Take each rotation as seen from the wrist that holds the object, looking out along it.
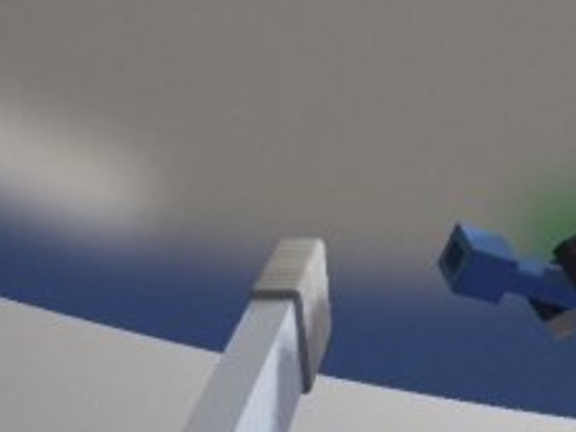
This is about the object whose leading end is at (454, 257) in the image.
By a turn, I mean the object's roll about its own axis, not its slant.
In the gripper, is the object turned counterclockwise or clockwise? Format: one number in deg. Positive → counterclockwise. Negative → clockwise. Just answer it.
-31
